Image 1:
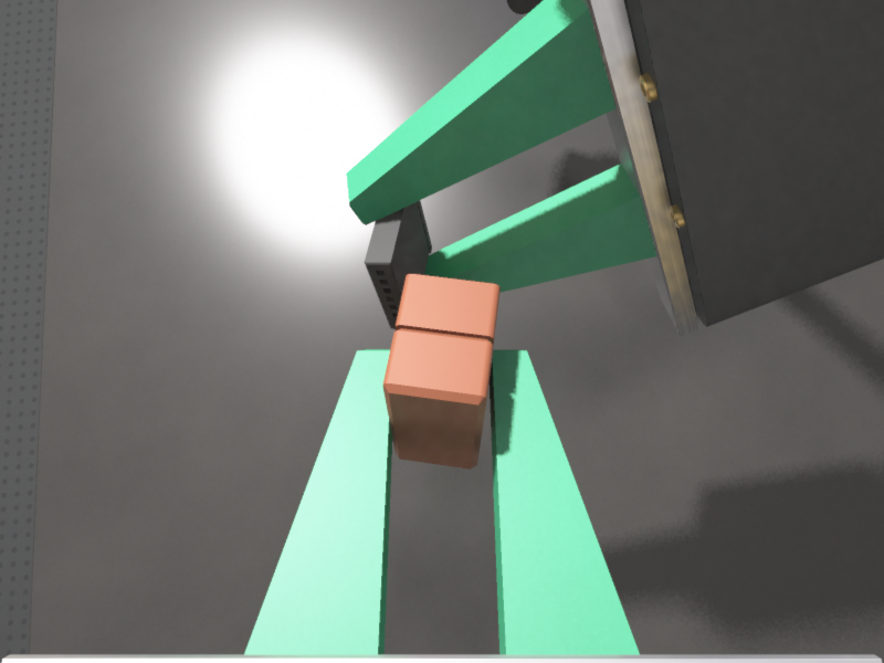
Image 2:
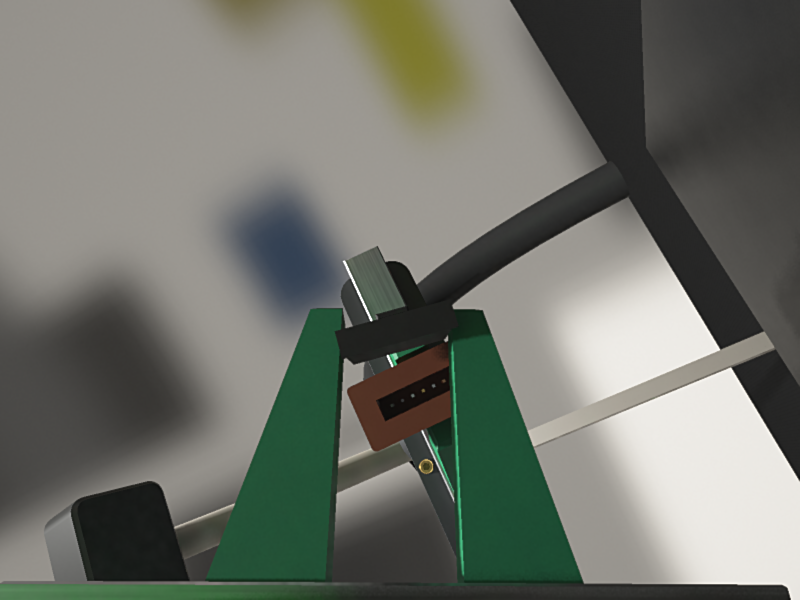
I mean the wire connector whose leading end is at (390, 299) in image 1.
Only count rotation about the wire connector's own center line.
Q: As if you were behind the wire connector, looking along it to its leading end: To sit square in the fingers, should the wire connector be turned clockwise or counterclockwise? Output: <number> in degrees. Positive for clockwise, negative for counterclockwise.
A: 16
